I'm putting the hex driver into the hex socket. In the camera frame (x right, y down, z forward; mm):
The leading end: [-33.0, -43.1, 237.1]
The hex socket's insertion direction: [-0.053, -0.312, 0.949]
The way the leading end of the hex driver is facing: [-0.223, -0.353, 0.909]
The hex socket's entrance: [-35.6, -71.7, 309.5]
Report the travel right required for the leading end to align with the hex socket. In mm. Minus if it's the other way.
+1.6

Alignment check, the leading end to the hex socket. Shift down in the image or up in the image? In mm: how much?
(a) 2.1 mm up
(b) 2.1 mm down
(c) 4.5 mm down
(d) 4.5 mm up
d

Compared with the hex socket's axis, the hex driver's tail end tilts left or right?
right

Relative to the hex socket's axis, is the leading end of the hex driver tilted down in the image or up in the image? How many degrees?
up, 3°
